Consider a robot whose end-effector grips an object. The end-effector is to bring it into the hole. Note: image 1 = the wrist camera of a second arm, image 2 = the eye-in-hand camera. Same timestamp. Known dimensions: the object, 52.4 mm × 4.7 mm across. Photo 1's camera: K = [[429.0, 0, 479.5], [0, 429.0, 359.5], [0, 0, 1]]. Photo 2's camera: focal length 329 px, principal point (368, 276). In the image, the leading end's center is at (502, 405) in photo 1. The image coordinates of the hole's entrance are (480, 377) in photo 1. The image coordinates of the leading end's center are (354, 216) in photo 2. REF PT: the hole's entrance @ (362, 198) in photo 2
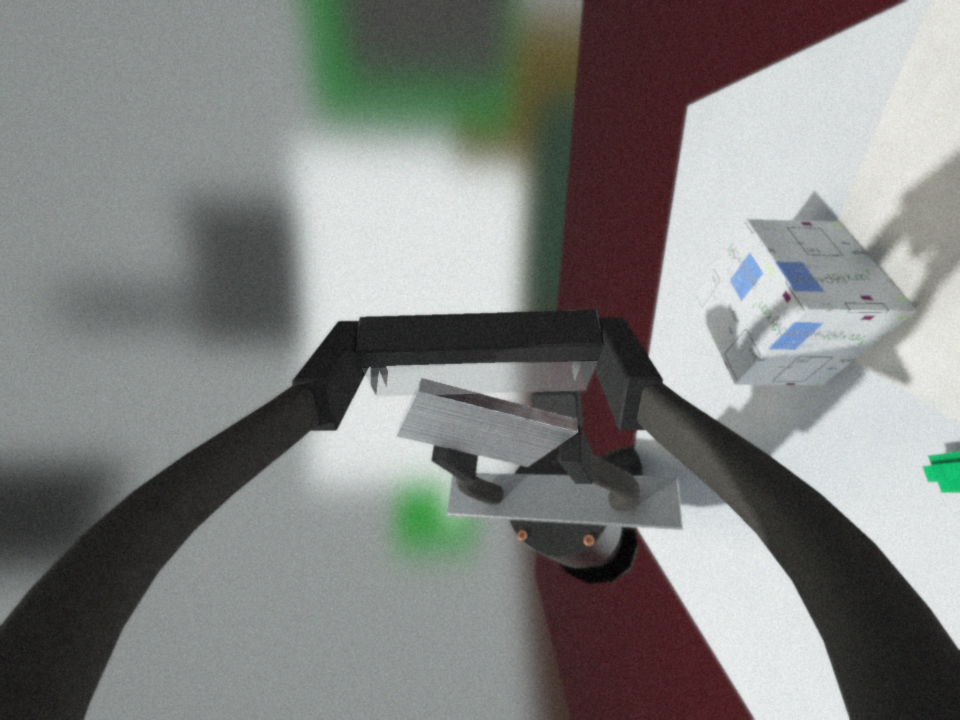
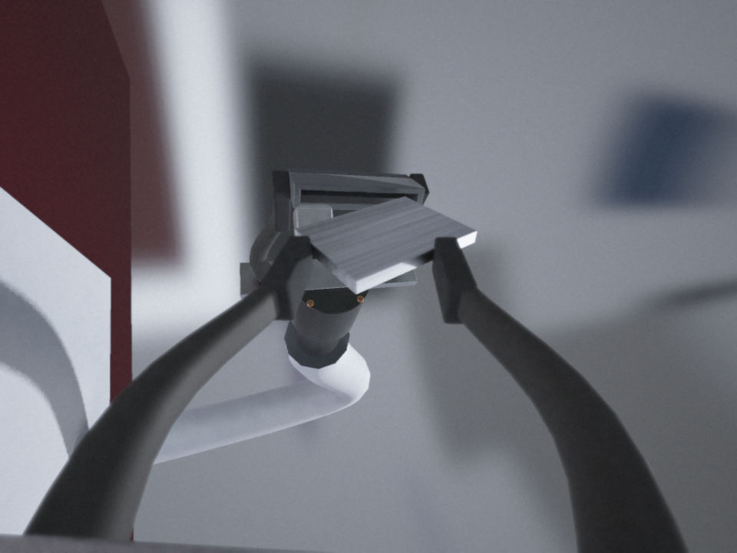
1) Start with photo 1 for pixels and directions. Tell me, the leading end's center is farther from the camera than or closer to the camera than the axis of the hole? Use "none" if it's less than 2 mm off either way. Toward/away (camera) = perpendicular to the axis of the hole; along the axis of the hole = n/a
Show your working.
Photo 1: leading end at (502, 405), hole at (480, 377)
Photo 2: leading end at (354, 216), hole at (362, 198)
Let g be the gap along the axis, d the offset away from photo 1's camera, and s the offset to the right in photo 1
s ≈ 6.6 mm
In photo 1 it looks 8.9 mm out along the axis: 0.48 g - 0.88 d + 0.05 s = 8.9
In photo 2 it looks -6.8 mm across the axis (right is positive): 0.66 d - 0.75 s = -6.8
Solving: g = 12.7 mm, d = -2.8 mm
Final answer: closer

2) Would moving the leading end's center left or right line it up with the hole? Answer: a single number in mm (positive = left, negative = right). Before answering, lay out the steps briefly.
Leading end at (502, 405), hole at (480, 377)
Gap along the axis ≈ 12.9 mm
Pushed straight in, it lands at (503, 386)
Its miss has a component of 23.4 px right
Scale that way ≈ 3.53 px/mm
Offset = 23.4 / 3.53 = 6.6 mm
Final answer: 6.6

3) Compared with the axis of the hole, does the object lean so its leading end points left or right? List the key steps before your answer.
Leading end at (502, 405)
30 mm back along its center line: (472, 438)
If it were straight, that would be at (500, 439)
The difference has a component of 27.7 px left
At about 2.73 px/mm, that's 27.7 / 2.73 = 10.1 mm
Its back end leans asin(10.1 / 30) = 20° that way, so its leading end points right
Final answer: right

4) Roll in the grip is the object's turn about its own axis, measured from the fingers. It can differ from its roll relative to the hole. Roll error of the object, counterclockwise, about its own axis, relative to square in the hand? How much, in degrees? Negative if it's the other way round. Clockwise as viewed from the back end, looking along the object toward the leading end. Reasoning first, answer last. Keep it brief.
Across its leading end, its midline runs from (419, 384) to (578, 425)
Square in the fingers, that would run from (420, 381) to (578, 428)
So it's rolled about 2° clockwise
Final answer: -2

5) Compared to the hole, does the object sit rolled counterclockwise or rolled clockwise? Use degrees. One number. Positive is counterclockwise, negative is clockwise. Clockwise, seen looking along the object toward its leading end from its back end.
8

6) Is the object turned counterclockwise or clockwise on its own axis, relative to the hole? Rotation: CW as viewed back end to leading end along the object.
counterclockwise

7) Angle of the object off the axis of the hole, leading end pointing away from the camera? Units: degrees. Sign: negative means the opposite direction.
1
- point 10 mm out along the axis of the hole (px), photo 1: (480, 393)
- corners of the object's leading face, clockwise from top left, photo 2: (294, 228), (404, 196), (403, 206), (295, 240)
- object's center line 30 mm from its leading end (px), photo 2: (404, 247)
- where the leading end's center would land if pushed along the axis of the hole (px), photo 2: (347, 205)

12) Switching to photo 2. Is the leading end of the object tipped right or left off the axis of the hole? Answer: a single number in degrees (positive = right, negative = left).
-20

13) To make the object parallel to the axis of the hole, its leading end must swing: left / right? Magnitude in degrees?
right, 20°
